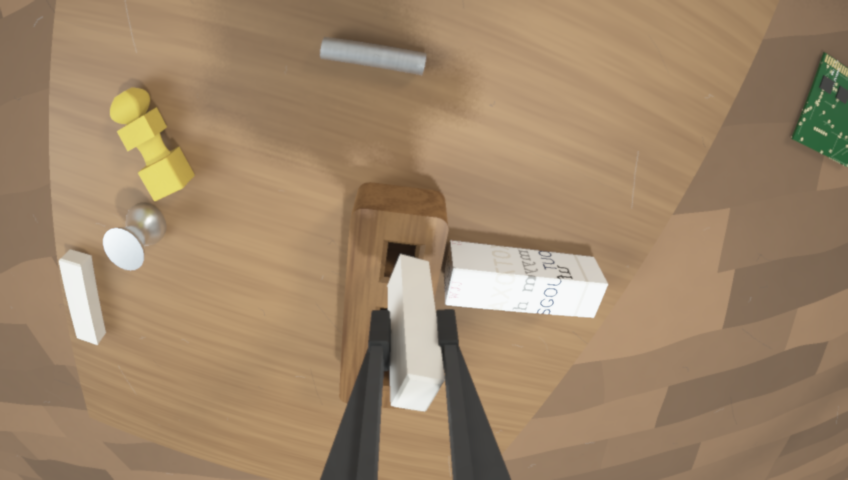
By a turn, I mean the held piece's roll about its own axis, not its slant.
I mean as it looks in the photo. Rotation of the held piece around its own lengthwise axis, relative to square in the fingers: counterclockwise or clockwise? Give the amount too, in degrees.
20 degrees clockwise
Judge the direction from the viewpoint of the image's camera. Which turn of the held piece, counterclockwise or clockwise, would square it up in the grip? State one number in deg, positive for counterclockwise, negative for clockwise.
20
